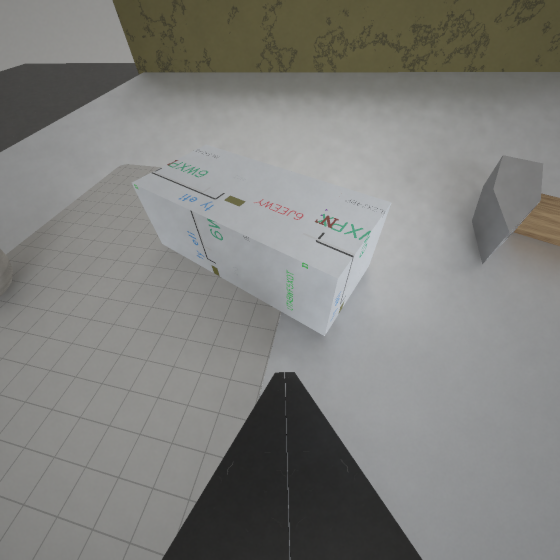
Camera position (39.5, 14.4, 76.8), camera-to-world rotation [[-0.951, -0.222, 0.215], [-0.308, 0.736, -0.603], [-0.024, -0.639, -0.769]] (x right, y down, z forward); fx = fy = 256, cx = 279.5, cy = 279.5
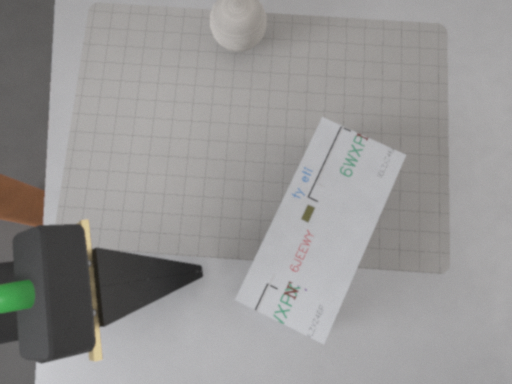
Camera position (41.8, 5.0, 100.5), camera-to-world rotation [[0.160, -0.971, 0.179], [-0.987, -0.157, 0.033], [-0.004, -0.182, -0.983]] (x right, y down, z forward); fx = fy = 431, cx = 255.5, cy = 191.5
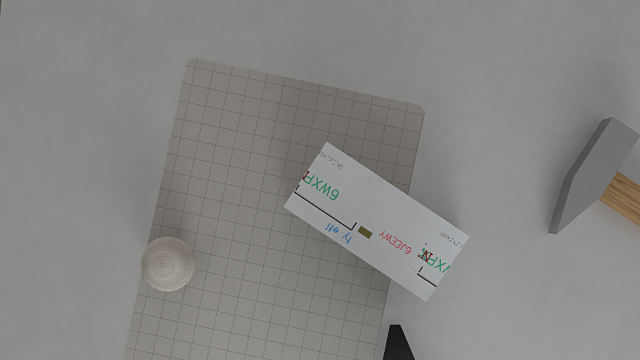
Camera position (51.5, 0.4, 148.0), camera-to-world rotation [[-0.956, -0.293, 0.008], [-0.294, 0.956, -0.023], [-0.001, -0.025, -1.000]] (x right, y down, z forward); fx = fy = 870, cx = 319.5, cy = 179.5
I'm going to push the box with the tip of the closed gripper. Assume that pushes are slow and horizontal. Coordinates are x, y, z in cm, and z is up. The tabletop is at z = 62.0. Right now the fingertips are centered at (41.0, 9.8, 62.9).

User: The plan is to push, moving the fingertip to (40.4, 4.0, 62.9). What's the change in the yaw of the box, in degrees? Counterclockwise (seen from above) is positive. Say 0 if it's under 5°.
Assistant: 12

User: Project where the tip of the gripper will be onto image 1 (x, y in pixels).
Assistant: (319, 295)
